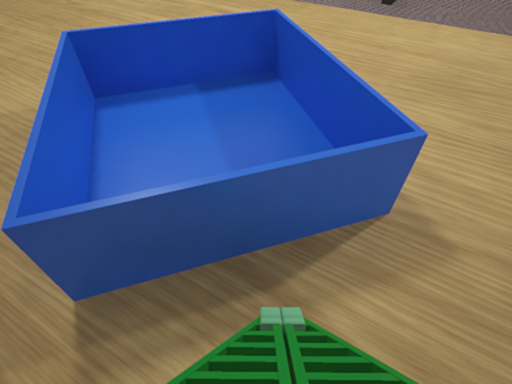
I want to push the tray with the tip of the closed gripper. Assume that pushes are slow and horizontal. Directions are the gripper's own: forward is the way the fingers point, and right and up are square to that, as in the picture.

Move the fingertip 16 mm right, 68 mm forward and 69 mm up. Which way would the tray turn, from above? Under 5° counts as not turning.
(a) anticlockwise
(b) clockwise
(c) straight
a
